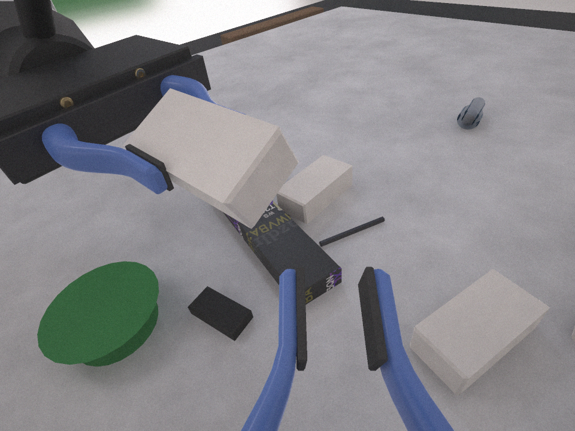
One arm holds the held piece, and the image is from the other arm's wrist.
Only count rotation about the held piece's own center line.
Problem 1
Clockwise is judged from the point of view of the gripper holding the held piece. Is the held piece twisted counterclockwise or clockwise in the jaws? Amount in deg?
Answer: 24 degrees clockwise
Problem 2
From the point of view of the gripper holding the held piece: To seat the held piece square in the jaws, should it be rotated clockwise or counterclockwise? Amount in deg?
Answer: 24 degrees counterclockwise
